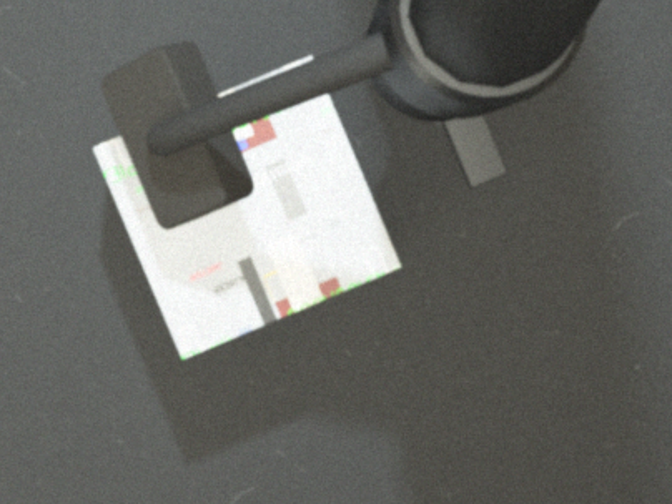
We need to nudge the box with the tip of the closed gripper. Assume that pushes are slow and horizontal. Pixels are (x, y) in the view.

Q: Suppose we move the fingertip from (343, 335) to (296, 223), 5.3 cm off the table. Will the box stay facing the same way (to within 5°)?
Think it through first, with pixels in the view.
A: In the view, it goes mostly up.
The center of mass is at (247, 206).
The push's line passes right of the center of mass.
Pushing up, right of the center of mass, turns it counterclockwise.
Answer: No
